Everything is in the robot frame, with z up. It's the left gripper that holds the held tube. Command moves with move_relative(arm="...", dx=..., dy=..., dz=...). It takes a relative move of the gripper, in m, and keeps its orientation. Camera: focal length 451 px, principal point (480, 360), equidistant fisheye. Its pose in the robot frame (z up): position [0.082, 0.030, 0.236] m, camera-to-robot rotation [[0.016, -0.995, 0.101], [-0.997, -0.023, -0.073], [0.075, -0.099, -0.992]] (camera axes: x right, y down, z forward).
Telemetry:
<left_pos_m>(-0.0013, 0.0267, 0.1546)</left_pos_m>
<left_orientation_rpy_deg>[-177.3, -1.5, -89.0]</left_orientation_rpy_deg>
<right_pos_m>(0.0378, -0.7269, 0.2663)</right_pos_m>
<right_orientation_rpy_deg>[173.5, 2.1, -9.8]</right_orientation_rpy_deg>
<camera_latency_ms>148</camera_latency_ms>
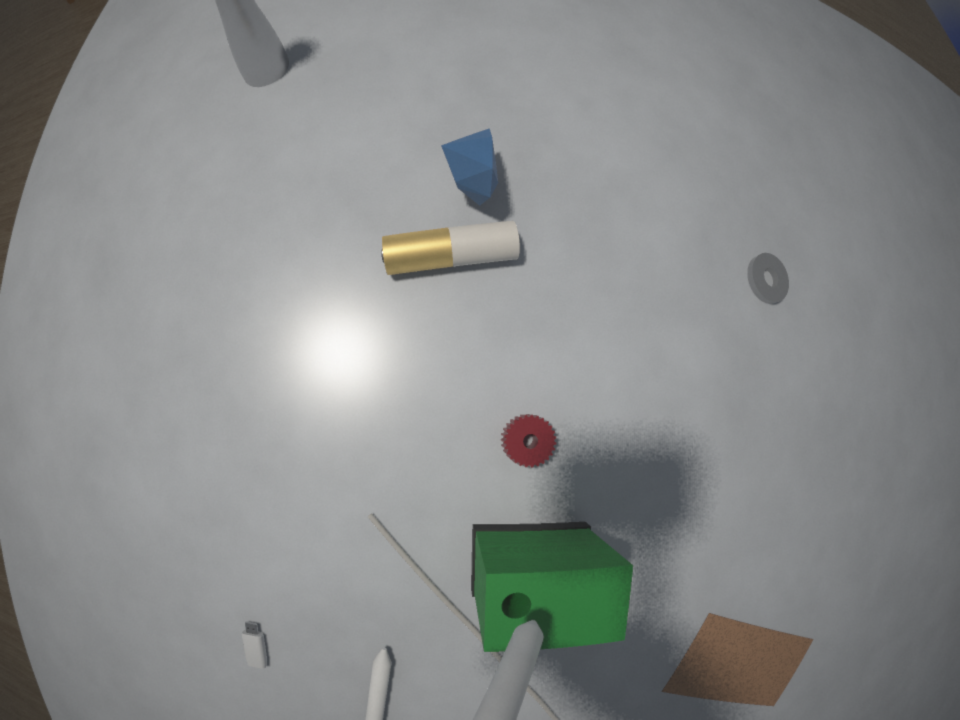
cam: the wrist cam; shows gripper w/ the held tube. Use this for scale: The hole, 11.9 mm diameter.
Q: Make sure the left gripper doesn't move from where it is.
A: move_relative(arm="left", dx=0.0000, dy=0.0000, dz=0.0000)
